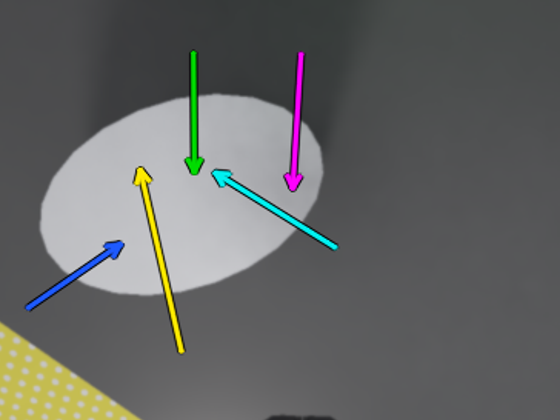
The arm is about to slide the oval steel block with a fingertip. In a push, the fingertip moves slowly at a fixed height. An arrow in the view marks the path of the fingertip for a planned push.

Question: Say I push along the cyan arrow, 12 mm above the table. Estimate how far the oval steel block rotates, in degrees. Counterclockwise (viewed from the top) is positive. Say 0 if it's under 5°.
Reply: 17

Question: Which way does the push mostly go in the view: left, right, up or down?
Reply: left

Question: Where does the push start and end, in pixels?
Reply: From [335, 247] to [215, 172]
